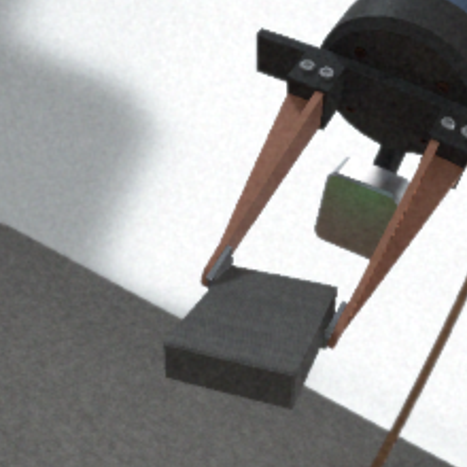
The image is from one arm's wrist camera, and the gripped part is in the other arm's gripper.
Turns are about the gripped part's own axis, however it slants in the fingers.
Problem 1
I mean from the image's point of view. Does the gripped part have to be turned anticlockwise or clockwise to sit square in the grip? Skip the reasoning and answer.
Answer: Clockwise

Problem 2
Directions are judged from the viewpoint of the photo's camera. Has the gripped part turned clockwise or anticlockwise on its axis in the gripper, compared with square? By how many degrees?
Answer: 13° anticlockwise

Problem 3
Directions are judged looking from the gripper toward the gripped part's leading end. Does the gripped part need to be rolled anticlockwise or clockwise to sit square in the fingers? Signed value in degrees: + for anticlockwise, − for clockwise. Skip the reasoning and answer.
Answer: 13

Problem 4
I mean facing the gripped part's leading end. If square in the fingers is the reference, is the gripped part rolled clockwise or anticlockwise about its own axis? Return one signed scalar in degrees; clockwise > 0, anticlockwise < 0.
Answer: -13
